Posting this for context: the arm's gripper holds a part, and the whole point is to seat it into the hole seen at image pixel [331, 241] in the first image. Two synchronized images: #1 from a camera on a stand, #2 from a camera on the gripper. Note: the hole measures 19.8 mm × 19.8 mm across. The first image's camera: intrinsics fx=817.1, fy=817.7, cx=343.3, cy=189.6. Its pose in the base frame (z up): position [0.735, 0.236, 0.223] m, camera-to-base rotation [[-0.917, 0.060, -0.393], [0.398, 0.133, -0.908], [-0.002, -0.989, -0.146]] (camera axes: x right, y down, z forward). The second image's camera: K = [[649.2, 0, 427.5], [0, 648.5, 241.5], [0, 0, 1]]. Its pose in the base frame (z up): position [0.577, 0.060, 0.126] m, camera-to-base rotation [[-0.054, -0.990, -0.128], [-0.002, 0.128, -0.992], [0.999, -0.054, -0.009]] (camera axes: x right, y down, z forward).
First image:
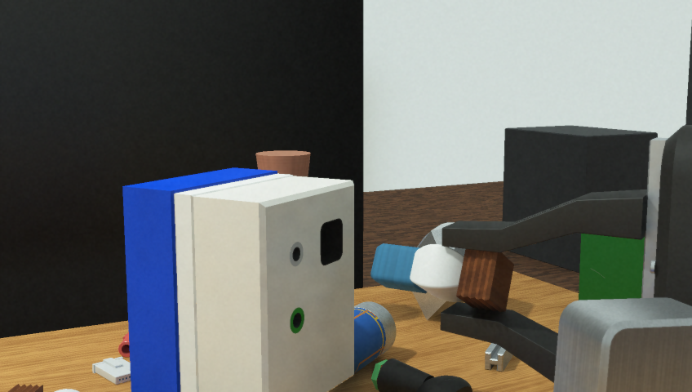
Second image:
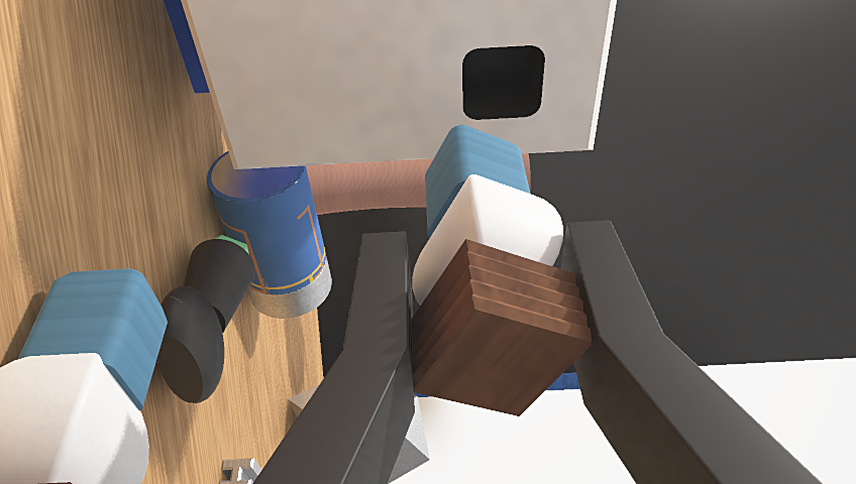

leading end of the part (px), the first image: (380, 265)
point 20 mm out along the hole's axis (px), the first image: (370, 246)
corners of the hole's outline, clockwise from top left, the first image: (320, 223), (342, 217), (342, 258), (320, 267)
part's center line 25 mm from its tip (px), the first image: (431, 271)
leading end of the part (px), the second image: (471, 158)
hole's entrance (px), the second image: (502, 84)
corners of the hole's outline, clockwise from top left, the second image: (462, 49), (546, 44), (540, 116), (462, 120)
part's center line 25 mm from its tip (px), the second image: (481, 233)
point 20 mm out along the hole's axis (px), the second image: (513, 130)
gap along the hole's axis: 22.4 mm
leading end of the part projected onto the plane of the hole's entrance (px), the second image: (464, 105)
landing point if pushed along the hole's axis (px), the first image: (337, 259)
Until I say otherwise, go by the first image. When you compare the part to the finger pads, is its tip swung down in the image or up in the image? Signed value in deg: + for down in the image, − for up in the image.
0.0
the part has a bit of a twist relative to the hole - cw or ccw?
cw
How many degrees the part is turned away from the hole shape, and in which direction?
27.2° clockwise
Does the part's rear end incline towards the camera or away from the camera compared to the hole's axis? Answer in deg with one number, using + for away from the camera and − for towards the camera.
0.0
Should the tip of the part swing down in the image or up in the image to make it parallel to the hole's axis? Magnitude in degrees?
0.0°
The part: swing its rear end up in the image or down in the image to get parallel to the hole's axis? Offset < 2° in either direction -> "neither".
neither
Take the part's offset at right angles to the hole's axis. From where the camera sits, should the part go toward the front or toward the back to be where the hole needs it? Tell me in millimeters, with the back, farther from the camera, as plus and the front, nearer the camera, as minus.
-7.6 mm
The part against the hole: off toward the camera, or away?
away
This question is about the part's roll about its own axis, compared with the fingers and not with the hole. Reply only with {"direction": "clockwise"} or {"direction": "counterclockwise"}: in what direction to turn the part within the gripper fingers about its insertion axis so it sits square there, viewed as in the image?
{"direction": "counterclockwise"}
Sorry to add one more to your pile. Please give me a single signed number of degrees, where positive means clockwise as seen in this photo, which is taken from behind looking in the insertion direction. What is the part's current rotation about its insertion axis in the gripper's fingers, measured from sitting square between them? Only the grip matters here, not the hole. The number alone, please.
27.2
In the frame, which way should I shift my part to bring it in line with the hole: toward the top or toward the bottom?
top
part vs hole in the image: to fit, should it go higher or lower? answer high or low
high
